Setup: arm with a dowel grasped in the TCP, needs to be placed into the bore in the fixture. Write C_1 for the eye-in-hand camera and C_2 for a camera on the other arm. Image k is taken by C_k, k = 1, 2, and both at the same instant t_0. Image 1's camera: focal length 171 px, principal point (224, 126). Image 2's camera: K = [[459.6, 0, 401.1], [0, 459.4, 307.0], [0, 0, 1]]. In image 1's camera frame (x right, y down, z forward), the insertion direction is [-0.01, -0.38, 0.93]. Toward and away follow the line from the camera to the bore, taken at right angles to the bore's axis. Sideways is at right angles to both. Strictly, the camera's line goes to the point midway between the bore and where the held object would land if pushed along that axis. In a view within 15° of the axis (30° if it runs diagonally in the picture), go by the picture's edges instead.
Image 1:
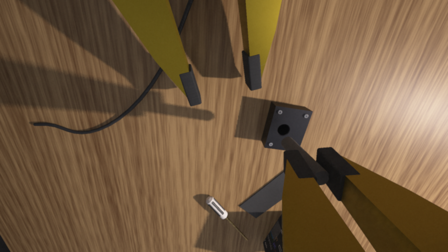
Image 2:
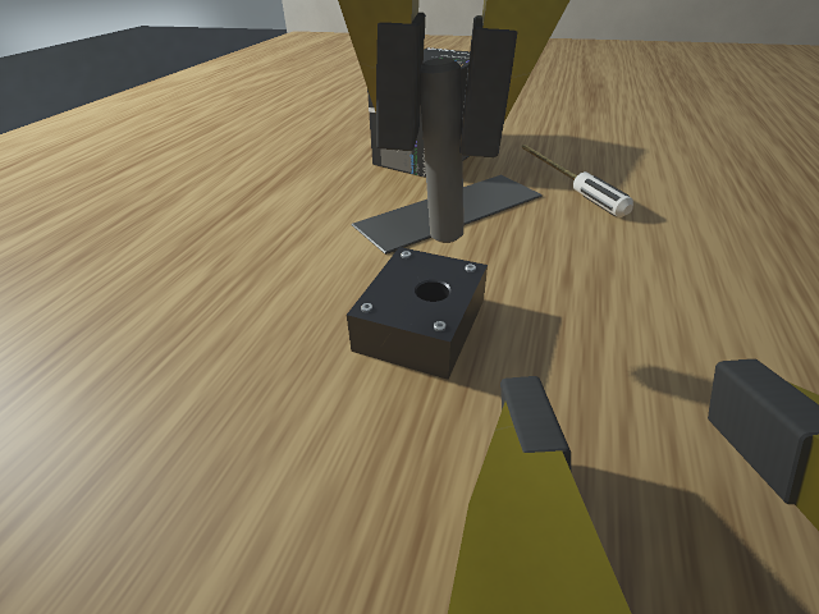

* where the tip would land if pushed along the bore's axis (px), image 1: (279, 131)
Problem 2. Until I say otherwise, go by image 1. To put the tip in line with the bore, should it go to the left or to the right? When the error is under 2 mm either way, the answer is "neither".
right
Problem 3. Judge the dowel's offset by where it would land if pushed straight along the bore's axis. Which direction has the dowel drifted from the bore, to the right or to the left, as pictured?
It has drifted to the left.
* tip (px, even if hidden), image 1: (286, 141)
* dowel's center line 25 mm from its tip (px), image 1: (299, 155)
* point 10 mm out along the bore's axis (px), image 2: (433, 268)
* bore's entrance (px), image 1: (283, 130)
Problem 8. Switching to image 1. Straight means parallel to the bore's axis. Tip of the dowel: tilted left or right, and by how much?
Left by 4°
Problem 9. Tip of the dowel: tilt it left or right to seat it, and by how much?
Right by 4°
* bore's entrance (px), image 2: (432, 290)
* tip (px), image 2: (447, 236)
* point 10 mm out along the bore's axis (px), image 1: (286, 134)
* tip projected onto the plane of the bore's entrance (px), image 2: (445, 288)
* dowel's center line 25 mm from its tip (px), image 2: (443, 166)
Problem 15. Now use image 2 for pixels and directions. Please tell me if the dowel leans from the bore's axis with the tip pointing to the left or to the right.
right
